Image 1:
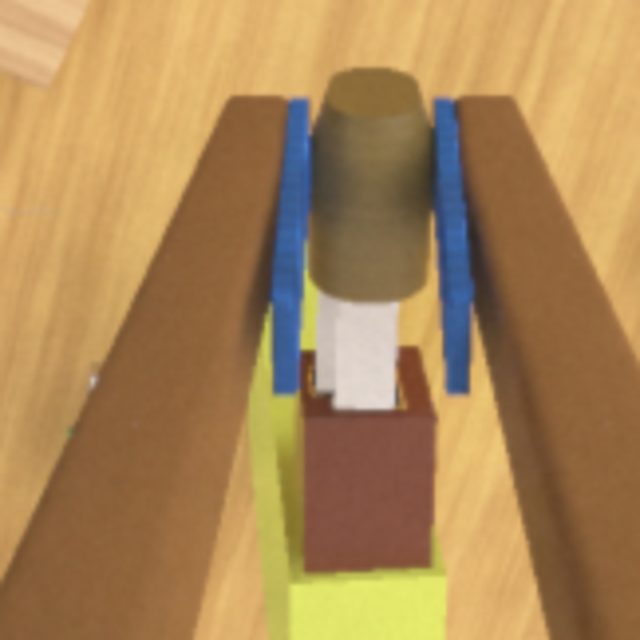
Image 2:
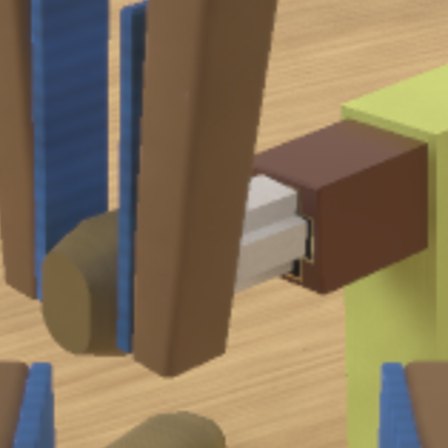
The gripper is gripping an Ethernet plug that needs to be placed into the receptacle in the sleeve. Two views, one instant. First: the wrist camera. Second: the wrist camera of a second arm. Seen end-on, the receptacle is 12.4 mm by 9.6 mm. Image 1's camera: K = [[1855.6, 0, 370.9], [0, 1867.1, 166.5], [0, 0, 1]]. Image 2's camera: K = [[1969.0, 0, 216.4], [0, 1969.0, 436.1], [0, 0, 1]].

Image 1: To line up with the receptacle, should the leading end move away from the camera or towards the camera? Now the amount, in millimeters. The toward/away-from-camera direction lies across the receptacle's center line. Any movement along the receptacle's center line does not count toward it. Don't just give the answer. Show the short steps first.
Image 1: leading end at [364, 382], receptacle at [363, 380]
Image 2: leading end at [278, 222], receptacle at [280, 228]
Let g be the gap along the axis, d the offset away from image 1's camera, and s the offset to the right in image 1
s ≈ 0.1 mm
In image 1 it looks -0.2 mm out along the axis: 0.86 g + 0.52 d = -0.2
In image 2 it looks -0.8 mm across the axis (down is positive): 0.79 d - 0.61 s = -0.8
Solving: g = 0.3 mm, d = -0.9 mm
Answer: 0.9 mm away
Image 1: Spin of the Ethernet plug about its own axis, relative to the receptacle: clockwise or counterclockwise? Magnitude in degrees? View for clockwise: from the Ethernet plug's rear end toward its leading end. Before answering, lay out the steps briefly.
Across its leading end, its midline runs from [325, 381] to [402, 383]
Matched to the receptacle, that would run from [325, 383] to [402, 380]
So it's rolled about 6° clockwise
Answer: 6° clockwise
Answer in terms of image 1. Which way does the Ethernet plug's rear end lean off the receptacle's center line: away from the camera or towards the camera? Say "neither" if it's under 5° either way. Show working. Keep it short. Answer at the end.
Leading end at [364, 382]
30 mm back along its center line: [372, 142]
If it were straight, that would be at [369, 139]
The difference has a component of 2.6 px towards the camera
At about 3.8 px/mm, that's 2.6 / 3.8 = 0.7 mm
Its rear end leans asin(0.7 / 30) = 1° that way, so its leading end points away from the camera
Answer: neither
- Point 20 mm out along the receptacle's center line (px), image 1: [366, 222]
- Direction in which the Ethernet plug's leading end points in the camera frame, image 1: [-0.03, 0.90, 0.44]
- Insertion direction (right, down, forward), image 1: [-0.02, 0.91, 0.42]
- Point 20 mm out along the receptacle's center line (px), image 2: [167, 276]
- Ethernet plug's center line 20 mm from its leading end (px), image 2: [164, 266]
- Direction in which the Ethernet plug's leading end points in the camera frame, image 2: [0.74, -0.34, 0.58]
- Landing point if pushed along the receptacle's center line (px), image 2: [280, 221]
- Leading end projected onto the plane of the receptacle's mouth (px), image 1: [364, 384]
